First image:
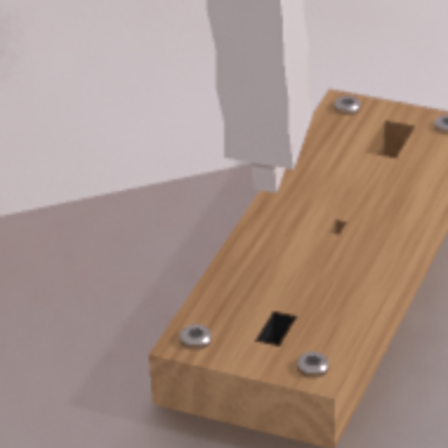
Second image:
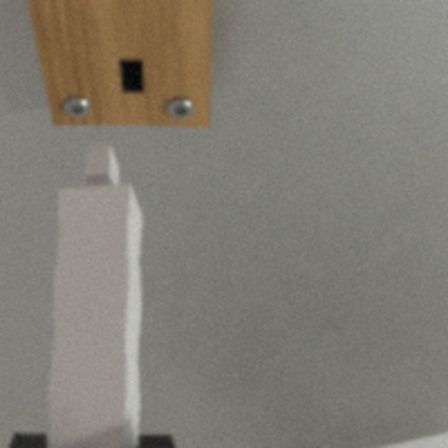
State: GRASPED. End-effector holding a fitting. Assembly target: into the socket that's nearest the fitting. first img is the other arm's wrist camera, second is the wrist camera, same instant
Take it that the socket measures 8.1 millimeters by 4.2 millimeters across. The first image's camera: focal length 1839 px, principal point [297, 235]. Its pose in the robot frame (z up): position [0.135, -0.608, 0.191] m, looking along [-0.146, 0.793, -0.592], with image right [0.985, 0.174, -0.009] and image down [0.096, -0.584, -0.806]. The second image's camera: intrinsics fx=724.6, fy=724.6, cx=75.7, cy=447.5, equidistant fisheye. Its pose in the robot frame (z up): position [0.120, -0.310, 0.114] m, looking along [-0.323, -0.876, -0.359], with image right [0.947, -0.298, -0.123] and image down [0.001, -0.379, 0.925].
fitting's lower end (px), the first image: [271, 173]
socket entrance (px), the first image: [276, 328]
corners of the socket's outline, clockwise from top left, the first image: [273, 310], [298, 316], [279, 347], [254, 341]
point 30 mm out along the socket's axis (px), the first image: [273, 168]
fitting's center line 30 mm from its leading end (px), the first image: [259, 29]
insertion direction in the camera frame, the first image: [0.01, 0.81, 0.59]
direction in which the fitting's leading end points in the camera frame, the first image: [0.05, 0.63, 0.78]
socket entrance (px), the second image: [132, 76]
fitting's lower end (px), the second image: [103, 155]
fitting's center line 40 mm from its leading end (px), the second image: [95, 414]
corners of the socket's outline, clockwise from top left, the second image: [118, 59], [142, 59], [145, 93], [122, 92]
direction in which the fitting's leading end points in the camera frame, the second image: [0.04, -0.99, 0.13]
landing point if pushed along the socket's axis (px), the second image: [117, 55]
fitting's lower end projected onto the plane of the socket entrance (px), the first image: [274, 307]
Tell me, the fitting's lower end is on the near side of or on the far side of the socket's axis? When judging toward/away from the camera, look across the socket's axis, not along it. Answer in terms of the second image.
near side
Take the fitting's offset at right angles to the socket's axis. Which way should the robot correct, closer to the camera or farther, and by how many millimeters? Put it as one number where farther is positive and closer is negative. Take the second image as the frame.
+4 mm
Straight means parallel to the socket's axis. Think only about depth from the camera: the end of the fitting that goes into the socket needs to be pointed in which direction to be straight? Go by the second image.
Away from the camera
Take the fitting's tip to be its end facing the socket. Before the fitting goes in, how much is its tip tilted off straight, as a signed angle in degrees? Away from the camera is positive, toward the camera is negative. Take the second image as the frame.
-13.7°
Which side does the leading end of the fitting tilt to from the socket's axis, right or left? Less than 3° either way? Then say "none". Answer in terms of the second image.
left
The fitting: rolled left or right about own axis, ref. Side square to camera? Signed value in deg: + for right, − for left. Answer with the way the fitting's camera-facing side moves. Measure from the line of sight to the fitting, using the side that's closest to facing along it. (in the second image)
-12.6
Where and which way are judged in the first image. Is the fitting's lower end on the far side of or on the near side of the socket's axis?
far side
